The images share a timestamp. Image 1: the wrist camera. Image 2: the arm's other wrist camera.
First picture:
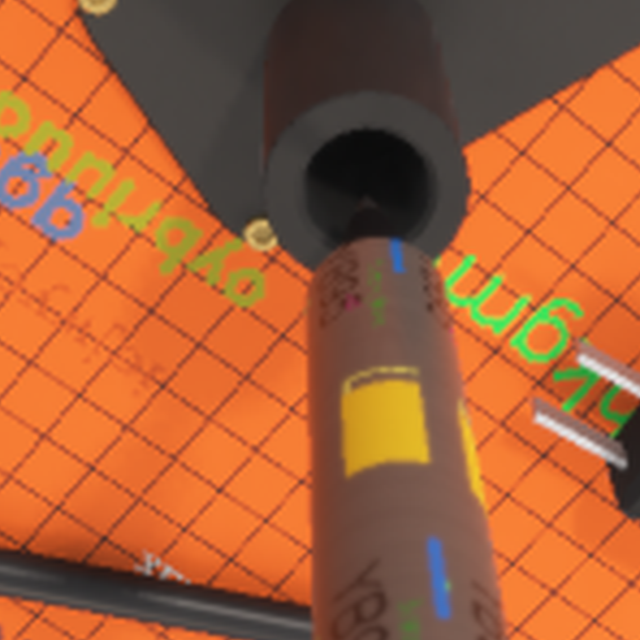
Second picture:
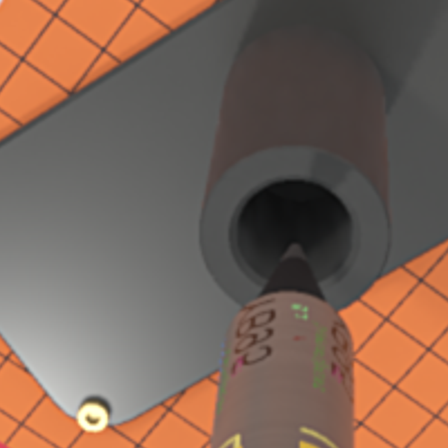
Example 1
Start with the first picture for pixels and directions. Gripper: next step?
It's lined up and straight, so push it straight in.
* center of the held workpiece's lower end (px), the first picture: (366, 202)
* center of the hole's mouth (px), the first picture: (366, 191)
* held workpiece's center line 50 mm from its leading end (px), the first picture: (383, 374)
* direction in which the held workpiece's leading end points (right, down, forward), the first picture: [-0.07, -0.40, 0.91]
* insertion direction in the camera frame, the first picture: [-0.07, -0.40, 0.91]
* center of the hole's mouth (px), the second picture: (294, 236)
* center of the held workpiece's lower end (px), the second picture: (295, 249)
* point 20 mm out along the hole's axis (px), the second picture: (290, 296)
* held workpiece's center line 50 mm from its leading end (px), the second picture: (284, 423)
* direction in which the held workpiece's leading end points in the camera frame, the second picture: [0.03, -0.45, 0.89]
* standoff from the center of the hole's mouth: 4.2 mm
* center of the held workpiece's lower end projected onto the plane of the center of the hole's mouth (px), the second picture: (296, 237)
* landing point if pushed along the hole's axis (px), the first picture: (365, 191)
